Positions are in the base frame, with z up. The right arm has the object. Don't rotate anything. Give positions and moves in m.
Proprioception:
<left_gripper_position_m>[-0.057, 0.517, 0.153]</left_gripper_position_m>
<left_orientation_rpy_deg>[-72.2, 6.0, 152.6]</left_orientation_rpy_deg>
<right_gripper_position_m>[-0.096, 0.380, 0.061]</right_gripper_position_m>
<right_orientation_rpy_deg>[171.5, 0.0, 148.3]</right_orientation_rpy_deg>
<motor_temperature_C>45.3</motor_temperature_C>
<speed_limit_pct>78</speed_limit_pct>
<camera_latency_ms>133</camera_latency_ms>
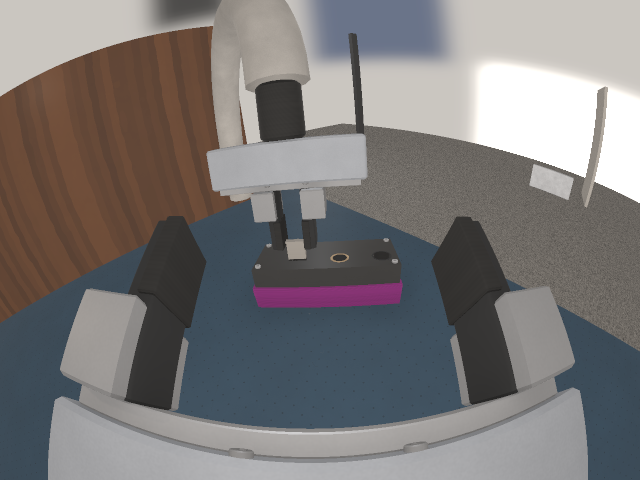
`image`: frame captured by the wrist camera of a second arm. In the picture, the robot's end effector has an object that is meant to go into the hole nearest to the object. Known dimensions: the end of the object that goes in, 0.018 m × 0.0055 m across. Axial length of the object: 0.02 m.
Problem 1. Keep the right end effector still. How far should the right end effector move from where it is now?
[0.000, 0.000, 0.000]
